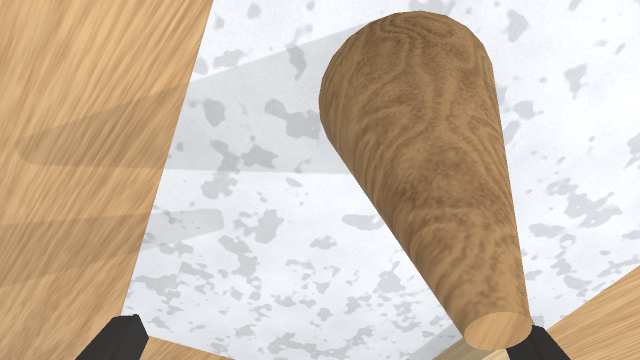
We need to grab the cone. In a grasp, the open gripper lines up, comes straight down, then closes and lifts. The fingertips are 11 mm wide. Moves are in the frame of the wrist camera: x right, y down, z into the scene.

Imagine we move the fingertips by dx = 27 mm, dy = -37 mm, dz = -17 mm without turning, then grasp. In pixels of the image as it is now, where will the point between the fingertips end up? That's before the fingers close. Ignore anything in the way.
[446, 191]

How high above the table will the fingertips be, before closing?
62 mm

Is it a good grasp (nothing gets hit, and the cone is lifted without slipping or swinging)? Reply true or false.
true

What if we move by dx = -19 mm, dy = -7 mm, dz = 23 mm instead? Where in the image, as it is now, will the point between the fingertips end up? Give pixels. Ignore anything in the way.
[266, 280]

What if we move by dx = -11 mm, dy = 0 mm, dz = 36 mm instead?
[294, 290]

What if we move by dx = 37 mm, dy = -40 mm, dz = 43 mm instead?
[420, 179]
